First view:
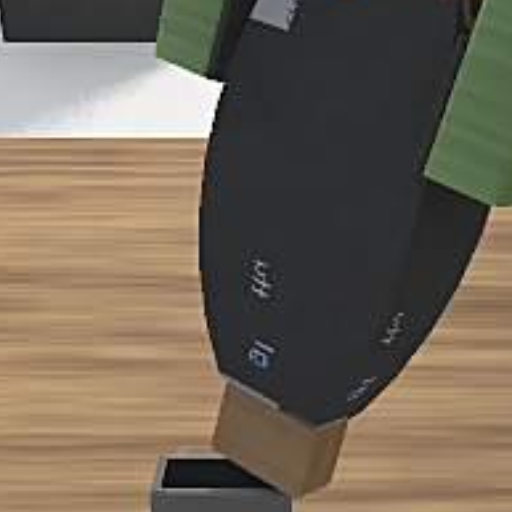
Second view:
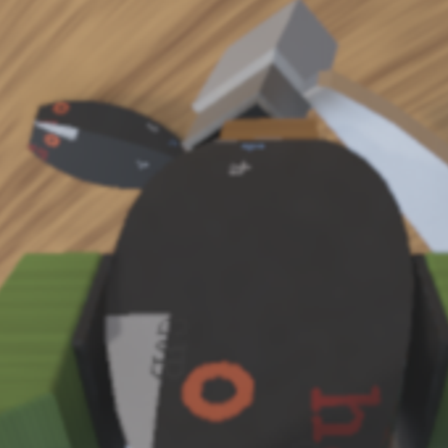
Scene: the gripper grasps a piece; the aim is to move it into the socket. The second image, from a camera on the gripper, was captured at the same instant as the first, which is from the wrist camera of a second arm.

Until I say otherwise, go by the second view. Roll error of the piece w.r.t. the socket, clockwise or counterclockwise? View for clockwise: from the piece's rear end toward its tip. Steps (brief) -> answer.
Across its tip, its midline runs from (228, 139) to (314, 137)
Matched to the socket, that would run from (238, 162) to (305, 113)
So it's rolled about 38° clockwise
Answer: Clockwise

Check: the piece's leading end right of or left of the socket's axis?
Right

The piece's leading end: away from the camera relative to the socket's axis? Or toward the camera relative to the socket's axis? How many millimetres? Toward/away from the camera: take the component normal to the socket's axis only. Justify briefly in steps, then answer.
The second view: tip at (271, 138), socket at (238, 141)
The first view: tip at (269, 467), socket at (222, 473)
Let g be the gap along the axis, d the offset away from the second view's camera, and s the offset to the right in the second view
s ≈ 5.0 mm
In the second view it looks -2.8 mm out along the axis: 0.59 g + 0.81 d - 0.03 s = -2.8
In the first view it looks 0.7 mm out along the axis: 0.88 g - 0.21 d - 0.42 s = 0.7
Solving: g = 2.0 mm, d = -4.8 mm
Answer: Toward, 4.8 mm

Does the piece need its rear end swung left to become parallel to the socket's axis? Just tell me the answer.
Yes

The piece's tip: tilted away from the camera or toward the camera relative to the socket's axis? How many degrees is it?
Away, 12°

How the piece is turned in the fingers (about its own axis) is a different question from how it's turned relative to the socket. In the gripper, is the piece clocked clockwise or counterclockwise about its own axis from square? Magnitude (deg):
Counterclockwise, 2°
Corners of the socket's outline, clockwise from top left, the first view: (167, 458), (282, 459), (281, 488), (160, 487)
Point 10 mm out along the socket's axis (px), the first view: (221, 409)
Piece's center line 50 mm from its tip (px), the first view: (364, 117)
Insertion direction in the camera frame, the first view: [0.00, 0.92, 0.40]
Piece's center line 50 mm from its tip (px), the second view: (263, 326)
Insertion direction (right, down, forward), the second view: [0.20, -0.74, 0.64]
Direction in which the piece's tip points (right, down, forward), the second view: [0.03, -0.64, 0.77]
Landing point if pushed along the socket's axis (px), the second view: (273, 132)
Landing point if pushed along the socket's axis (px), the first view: (269, 480)

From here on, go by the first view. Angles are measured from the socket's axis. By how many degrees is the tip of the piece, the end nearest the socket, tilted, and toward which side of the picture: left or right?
14° to the left
